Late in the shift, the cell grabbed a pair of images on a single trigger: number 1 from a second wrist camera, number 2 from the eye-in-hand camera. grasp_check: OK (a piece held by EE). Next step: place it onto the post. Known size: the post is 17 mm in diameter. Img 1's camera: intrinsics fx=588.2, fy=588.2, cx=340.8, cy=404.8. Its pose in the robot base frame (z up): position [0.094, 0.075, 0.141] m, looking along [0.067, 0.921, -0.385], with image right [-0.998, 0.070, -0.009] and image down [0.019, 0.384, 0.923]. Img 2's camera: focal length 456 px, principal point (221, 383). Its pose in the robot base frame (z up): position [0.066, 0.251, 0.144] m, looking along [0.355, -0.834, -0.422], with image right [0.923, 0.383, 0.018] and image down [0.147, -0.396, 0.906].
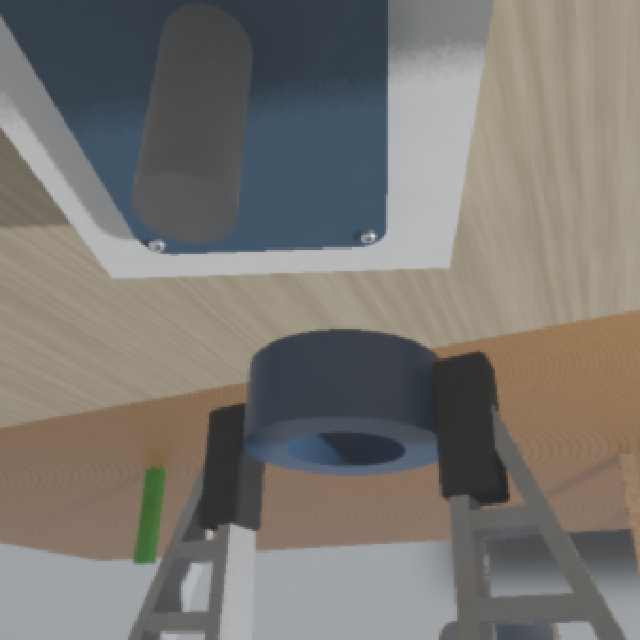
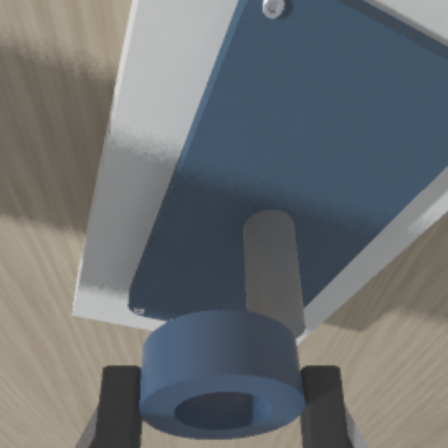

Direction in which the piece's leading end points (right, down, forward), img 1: [0.02, -0.94, 0.35]
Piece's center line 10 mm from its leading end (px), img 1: (345, 427)
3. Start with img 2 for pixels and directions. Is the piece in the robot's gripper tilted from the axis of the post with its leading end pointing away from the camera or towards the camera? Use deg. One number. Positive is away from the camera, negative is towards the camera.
1.3
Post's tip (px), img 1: (185, 210)
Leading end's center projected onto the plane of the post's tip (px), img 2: (218, 274)
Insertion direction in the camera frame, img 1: [0.01, -0.92, 0.38]
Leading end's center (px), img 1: (346, 373)
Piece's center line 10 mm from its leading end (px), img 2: (221, 394)
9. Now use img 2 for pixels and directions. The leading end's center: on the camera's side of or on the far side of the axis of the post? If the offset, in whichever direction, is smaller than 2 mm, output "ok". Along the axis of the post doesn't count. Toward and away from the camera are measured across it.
Camera's side
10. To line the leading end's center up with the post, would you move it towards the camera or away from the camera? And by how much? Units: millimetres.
Away, 28 mm
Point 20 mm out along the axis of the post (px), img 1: (170, 314)
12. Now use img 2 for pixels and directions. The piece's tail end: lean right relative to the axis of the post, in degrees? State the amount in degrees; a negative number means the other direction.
1.7
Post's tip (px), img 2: (276, 330)
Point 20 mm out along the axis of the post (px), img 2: (281, 391)
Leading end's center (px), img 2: (219, 353)
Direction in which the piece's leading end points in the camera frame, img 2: [-0.05, -0.89, 0.44]
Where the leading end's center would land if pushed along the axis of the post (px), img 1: (347, 269)
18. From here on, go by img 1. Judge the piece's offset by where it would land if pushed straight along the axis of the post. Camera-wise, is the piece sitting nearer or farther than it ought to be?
farther
